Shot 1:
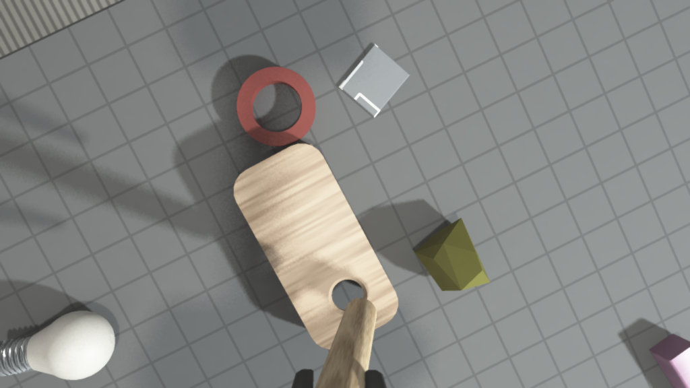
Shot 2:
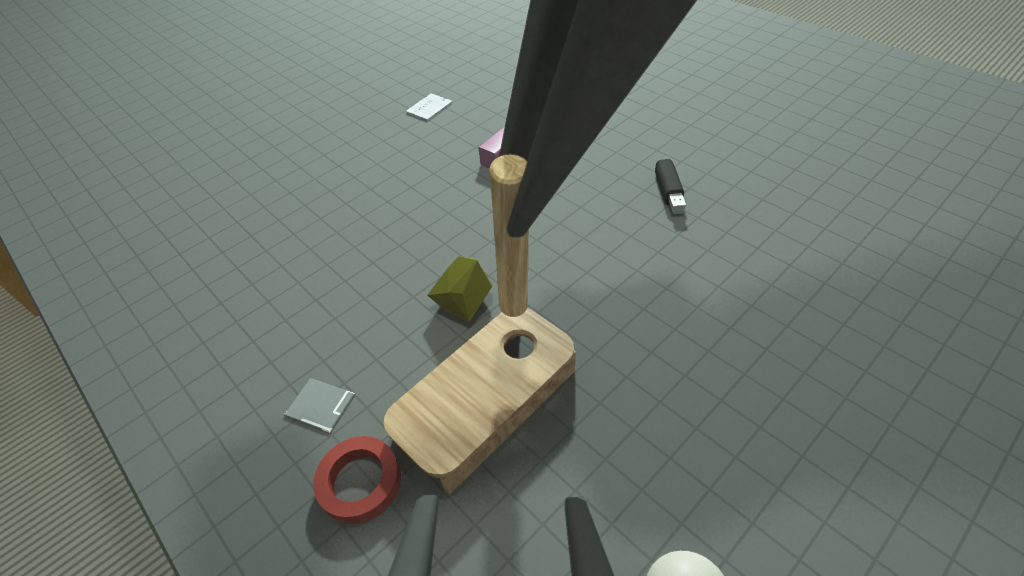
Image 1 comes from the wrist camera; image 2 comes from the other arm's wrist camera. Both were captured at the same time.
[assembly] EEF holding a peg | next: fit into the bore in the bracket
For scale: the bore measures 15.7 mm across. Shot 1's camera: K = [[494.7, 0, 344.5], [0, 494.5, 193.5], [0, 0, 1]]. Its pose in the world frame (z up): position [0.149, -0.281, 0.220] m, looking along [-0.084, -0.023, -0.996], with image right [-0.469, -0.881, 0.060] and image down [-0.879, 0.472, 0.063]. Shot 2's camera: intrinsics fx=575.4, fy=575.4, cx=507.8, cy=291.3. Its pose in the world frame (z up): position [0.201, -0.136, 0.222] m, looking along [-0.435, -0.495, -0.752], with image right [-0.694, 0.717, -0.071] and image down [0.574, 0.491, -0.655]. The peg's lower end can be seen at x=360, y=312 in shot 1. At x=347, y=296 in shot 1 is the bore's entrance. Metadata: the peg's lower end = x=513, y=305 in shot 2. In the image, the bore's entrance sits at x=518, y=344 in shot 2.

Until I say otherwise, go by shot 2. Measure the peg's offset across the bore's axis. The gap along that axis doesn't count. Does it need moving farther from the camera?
No.
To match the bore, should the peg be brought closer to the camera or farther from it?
Closer
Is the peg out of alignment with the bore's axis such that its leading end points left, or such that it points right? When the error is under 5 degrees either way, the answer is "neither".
neither
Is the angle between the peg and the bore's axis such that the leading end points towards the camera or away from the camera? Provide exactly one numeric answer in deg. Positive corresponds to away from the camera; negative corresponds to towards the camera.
+10
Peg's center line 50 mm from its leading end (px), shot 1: x=348, y=357
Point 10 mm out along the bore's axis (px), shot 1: x=349, y=301
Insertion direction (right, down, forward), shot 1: [-0.06, -0.06, 1.00]
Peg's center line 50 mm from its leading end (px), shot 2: x=511, y=243
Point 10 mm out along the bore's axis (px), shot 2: x=517, y=332
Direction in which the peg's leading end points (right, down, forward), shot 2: [0.02, 0.52, 0.85]
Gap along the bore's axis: 26 mm
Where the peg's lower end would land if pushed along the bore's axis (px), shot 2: x=516, y=338
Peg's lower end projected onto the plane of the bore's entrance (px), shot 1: x=355, y=296
